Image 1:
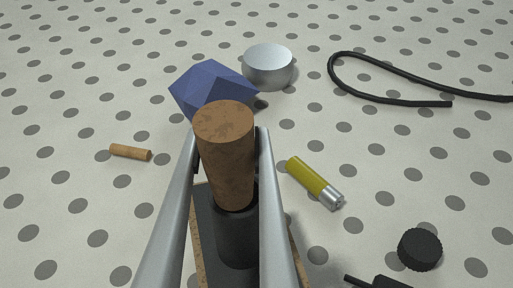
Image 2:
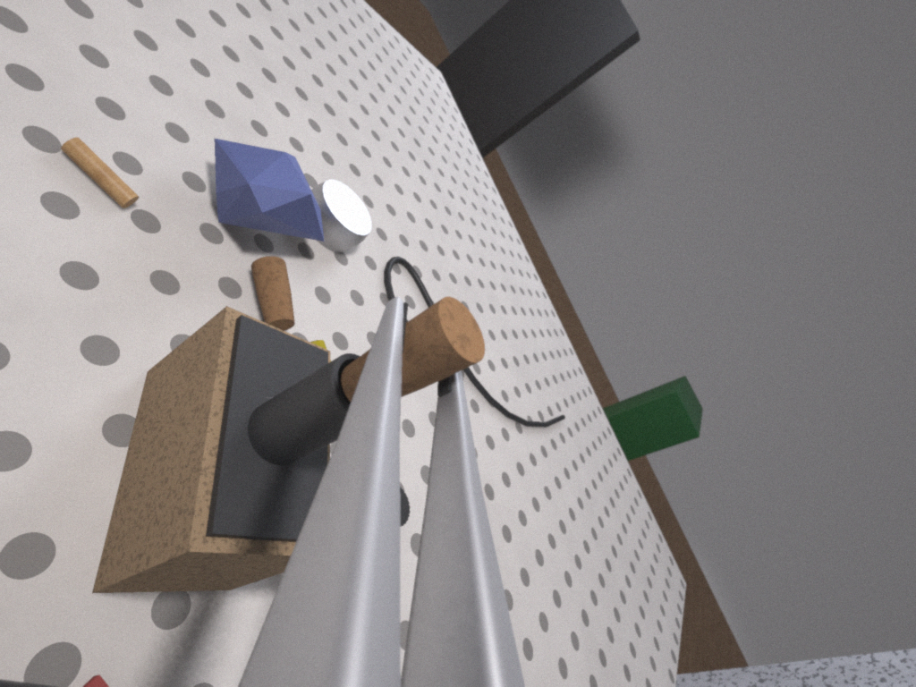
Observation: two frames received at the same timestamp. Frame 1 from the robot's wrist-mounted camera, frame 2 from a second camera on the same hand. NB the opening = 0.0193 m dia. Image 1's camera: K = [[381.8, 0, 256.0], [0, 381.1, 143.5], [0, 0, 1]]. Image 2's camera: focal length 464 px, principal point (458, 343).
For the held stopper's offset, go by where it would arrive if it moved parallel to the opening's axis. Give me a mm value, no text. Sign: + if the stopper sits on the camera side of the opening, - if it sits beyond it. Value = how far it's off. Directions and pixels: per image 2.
2.0
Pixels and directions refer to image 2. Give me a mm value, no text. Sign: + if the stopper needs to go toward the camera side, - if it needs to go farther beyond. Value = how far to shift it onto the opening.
-2.0
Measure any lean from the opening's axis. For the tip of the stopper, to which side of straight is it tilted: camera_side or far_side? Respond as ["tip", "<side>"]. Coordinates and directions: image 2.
["tip", "far_side"]
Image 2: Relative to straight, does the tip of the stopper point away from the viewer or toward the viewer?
away
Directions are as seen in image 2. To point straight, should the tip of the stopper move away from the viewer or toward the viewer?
toward
